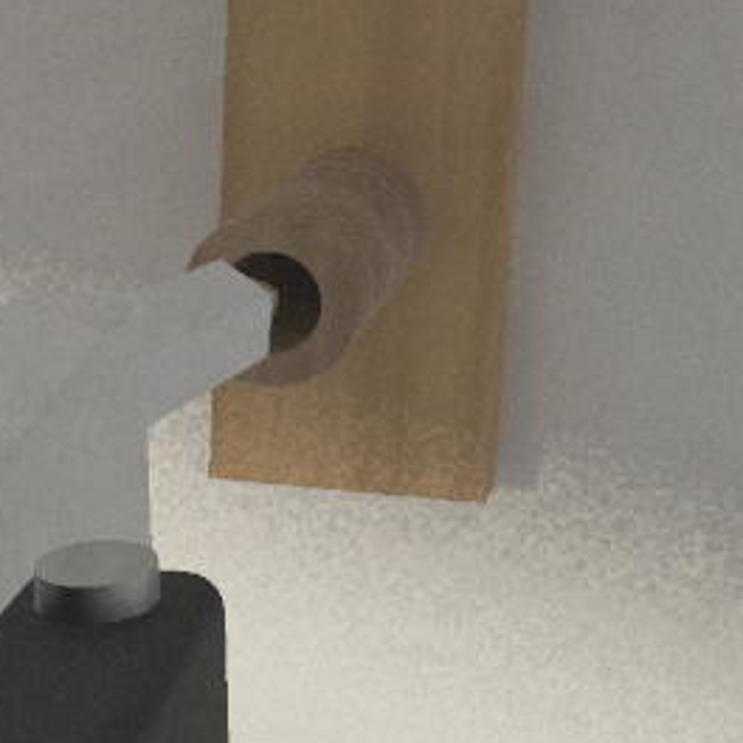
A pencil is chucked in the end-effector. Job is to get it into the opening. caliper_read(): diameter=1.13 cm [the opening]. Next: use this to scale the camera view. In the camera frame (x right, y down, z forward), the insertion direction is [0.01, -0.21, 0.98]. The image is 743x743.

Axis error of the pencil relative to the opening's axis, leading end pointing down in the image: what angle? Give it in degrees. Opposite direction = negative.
6
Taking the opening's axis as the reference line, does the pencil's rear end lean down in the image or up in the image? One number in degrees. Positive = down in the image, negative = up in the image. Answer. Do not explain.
-6
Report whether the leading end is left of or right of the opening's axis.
Right
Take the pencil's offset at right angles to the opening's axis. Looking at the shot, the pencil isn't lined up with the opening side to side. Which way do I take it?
Left
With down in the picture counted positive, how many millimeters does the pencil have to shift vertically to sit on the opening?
6.8 mm
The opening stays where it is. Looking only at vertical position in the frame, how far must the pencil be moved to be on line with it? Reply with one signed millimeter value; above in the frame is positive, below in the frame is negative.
-6.8 mm
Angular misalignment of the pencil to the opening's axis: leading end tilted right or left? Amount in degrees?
1° right
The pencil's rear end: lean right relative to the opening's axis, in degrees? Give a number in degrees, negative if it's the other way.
-1
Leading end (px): (273, 292)
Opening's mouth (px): (269, 302)
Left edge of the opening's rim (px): (217, 302)
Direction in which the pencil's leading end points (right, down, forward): [0.02, -0.10, 0.99]
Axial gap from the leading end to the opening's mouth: 0.0239 m
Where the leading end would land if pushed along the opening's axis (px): (327, 240)
